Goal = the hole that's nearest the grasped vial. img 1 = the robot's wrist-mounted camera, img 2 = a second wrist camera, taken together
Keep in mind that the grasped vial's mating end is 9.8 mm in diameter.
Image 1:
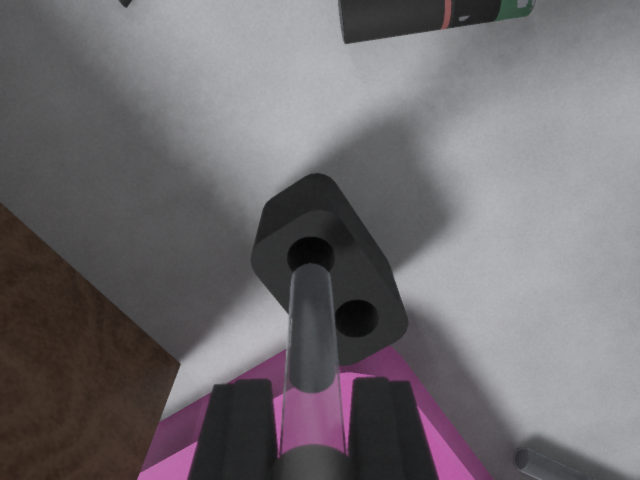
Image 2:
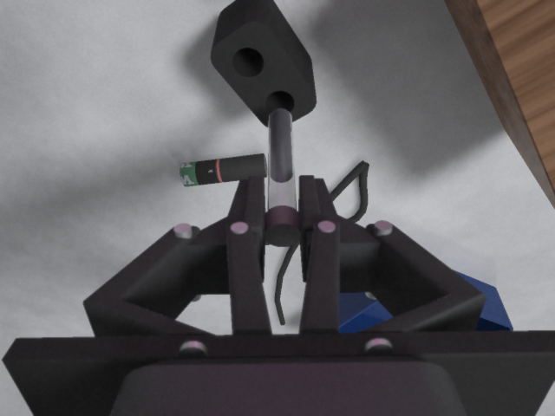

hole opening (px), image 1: (311, 258)
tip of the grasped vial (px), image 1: (311, 279)
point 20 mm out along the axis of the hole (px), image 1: (311, 297)
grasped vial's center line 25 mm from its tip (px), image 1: (311, 340)
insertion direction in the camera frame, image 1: [-0.03, -0.40, 0.91]
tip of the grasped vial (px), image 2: (280, 117)
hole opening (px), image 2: (279, 103)
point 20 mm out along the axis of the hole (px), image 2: (280, 131)
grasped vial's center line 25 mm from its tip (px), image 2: (281, 155)
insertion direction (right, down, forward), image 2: [-0.01, -0.73, 0.68]
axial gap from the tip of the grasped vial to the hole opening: 10.9 mm
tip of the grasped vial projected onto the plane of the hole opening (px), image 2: (280, 102)
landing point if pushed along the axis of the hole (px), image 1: (310, 259)
